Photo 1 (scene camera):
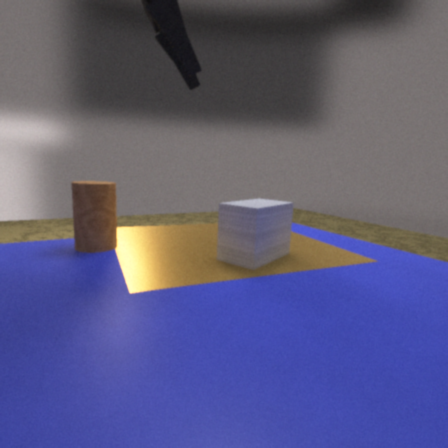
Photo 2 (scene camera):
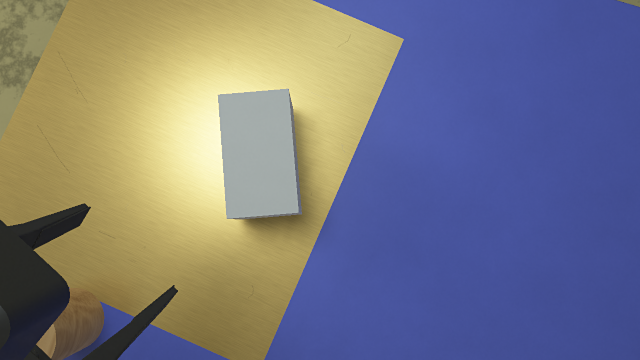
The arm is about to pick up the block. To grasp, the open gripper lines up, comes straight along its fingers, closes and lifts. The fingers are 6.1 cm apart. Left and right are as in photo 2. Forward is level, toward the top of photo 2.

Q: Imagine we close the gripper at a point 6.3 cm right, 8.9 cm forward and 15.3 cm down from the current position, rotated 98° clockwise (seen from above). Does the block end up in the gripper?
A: No
